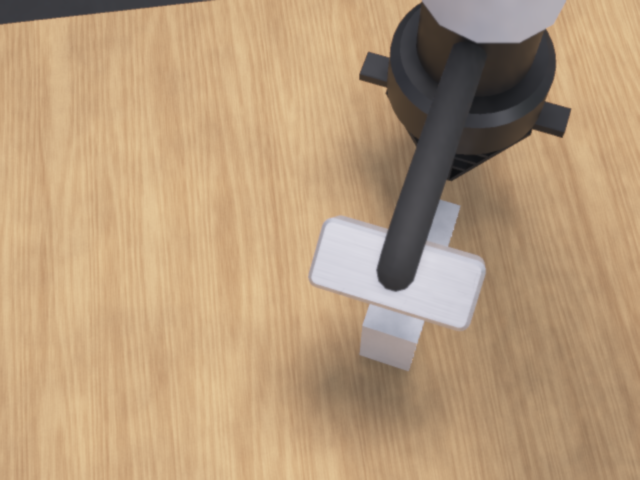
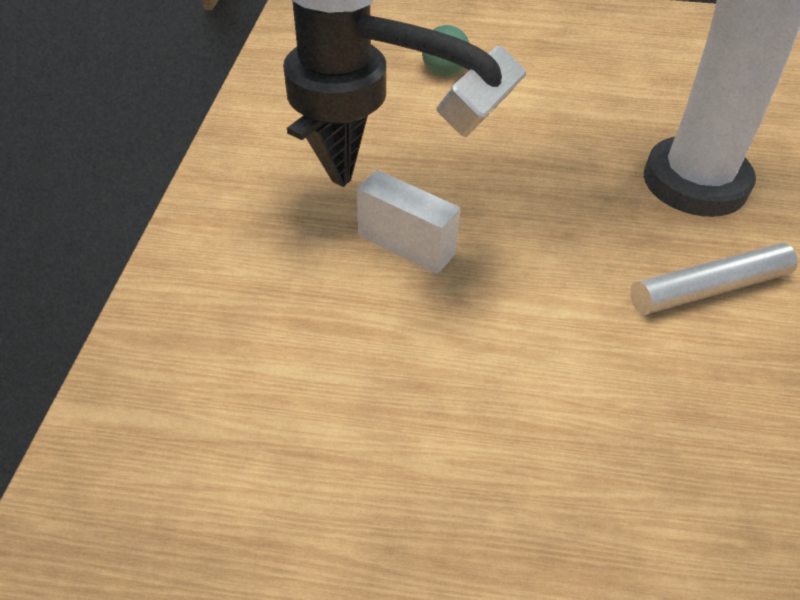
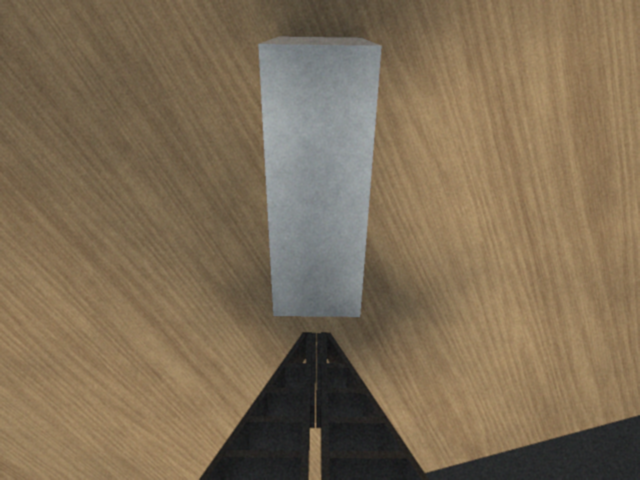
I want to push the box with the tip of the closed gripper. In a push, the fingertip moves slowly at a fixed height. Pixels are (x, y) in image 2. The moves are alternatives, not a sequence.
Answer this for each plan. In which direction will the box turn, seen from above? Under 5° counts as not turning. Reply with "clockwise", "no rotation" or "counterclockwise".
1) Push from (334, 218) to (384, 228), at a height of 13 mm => no rotation
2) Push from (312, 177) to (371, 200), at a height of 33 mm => no rotation
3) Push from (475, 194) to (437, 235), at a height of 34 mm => clockwise
